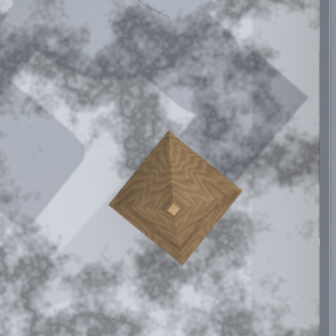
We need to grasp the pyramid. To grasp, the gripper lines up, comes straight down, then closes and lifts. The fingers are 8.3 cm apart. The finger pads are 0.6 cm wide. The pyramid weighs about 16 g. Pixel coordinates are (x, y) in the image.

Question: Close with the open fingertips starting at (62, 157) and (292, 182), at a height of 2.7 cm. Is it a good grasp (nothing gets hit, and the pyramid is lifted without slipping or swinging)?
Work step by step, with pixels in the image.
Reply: Way in: clear.
The fingers overlap it by 0.7 cm from their tips.
They meet a corner or a slope.
That's too steep for friction to hold.
Answer: No
